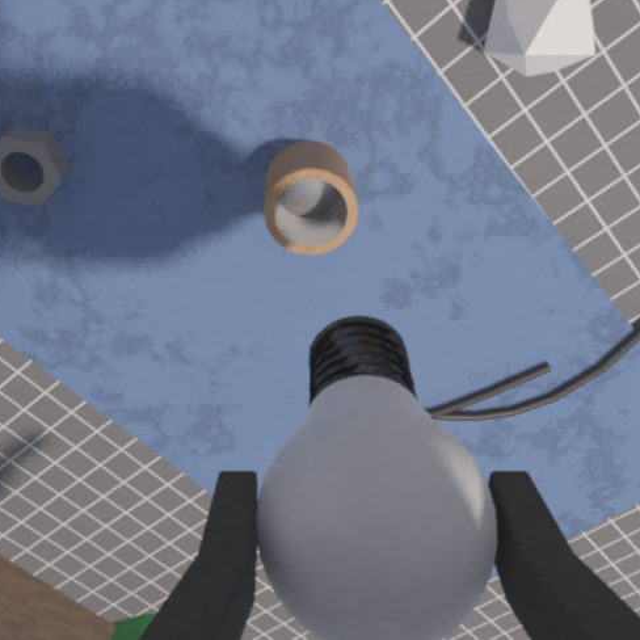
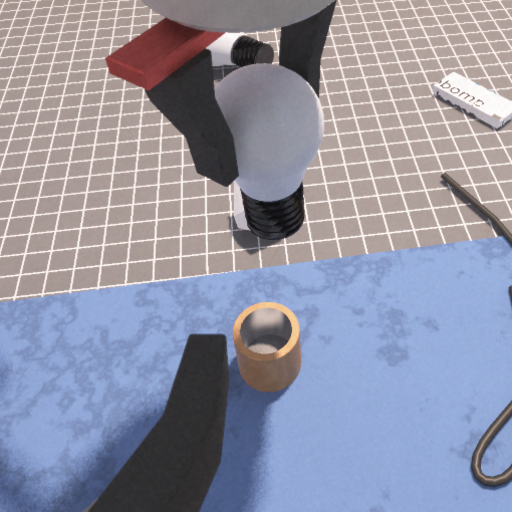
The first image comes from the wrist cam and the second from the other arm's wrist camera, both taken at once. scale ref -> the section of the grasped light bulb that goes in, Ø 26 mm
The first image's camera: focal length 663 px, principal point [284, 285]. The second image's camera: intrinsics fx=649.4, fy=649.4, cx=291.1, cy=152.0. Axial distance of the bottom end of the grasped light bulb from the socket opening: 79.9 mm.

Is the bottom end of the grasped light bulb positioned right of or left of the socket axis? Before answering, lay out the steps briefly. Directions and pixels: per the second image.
Leading end at [275, 217], socket at [266, 330]
Gap along the axis ≈ 79.9 mm
Pushed straight in, it lands at [284, 320]
Its miss has a component of 19.7 px right
Scale that way ≈ 1.96 px/mm
Offset = 19.7 / 1.96 = 10.1 mm
=> right
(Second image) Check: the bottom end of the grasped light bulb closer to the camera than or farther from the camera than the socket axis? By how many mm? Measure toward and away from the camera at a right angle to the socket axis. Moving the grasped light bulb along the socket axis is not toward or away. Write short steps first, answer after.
The second image: leading end at [275, 217], socket at [266, 330]
The first image: leading end at [357, 354], socket at [310, 213]
Let g be the gap along the axis, d the offset away from the second image's camera, and s the offset to the right in the second image
s ≈ 10.1 mm
In the second image it looks 45.6 mm out along the axis: 0.53 g + 0.85 d - 0.02 s = 45.6
In the first image it looks 37.6 mm out along the axis: 0.4 g - 0.53 d + 0.75 s = 37.6
Solving: g = 80.2 mm, d = 3.9 mm
=> farther, 3.9 mm
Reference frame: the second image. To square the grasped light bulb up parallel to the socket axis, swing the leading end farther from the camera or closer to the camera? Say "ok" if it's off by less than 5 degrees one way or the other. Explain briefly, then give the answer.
If it were straight, the grasped light bulb would be seen about 41° from end-on
It's seen about 40° from end-on
Its back end leans 41 - 40 = 1° closer to the camera, so its leading end points farther from the camera
=> ok
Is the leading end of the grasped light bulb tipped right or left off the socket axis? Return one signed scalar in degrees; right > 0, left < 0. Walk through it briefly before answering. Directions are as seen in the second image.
Leading end at [275, 217]
50 mm back along its center line: [264, 133]
If it were straight, that would be at [268, 130]
The difference has a component of 3.6 px left
At about 2.65 px/mm, that's 3.6 / 2.65 = 1.4 mm
Its back end leans asin(1.4 / 50) = 2° that way, so its leading end points right
=> +2
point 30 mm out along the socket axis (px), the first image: [314, 251]
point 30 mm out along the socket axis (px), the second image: [261, 295]
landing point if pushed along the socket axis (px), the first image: [336, 226]
